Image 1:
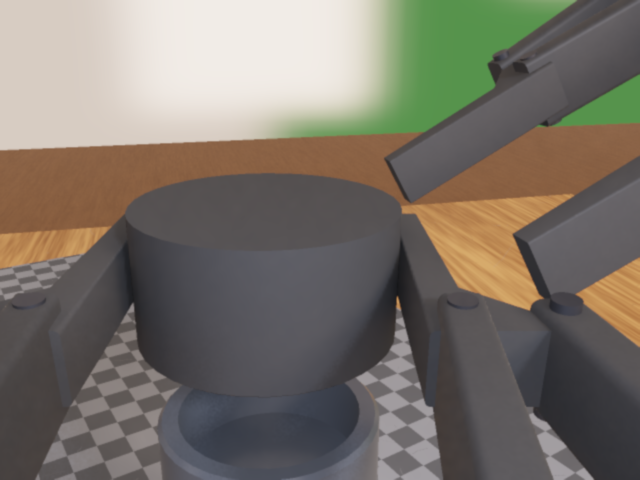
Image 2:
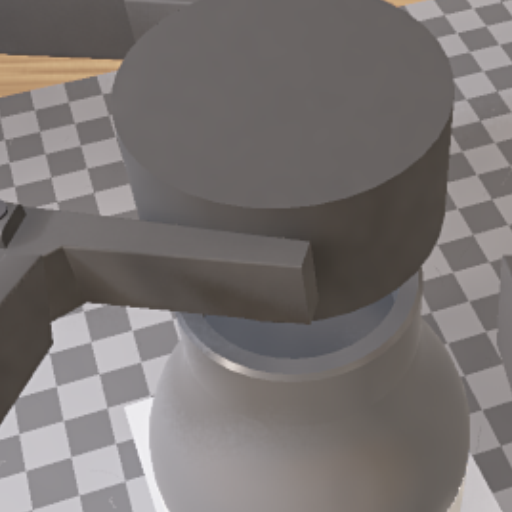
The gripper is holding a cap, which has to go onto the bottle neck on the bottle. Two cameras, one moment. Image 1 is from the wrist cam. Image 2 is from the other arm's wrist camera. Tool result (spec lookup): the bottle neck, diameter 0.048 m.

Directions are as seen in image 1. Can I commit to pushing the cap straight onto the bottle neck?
Yes. It's lined up and straight, so slide it straight on.
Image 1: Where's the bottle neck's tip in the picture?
(269,408)
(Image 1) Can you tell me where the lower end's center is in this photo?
(268,326)
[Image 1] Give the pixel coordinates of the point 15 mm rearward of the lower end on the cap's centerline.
(267,259)
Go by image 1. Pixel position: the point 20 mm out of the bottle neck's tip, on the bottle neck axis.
(267,326)
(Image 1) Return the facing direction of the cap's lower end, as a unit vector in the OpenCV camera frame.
[-0.01, 0.94, 0.33]
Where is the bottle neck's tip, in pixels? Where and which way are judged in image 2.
(297,274)
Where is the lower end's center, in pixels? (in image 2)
(293,203)
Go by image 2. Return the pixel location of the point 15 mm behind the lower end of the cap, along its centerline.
(288,139)
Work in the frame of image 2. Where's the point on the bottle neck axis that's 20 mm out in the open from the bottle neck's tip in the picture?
(290,200)
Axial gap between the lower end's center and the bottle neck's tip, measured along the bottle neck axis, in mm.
20 mm
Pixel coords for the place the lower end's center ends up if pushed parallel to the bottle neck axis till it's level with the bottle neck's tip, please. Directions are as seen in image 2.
(299,275)
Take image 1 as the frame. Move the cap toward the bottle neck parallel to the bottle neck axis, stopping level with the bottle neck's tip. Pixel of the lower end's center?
(270,406)
